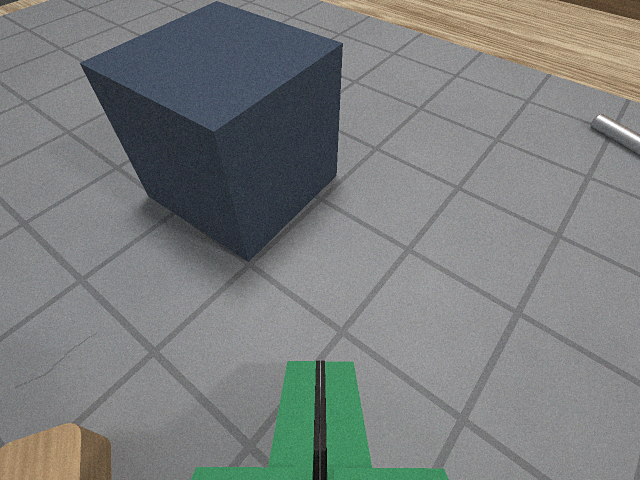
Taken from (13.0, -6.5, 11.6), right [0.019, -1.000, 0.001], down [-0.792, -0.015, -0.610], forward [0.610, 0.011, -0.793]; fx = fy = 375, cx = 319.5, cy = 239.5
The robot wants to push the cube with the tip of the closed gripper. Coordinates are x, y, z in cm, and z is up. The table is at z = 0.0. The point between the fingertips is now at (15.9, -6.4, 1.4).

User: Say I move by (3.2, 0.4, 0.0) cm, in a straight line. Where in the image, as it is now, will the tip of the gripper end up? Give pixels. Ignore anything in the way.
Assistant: (310, 281)

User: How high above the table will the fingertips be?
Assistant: 1.4 cm

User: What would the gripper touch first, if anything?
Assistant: Nothing
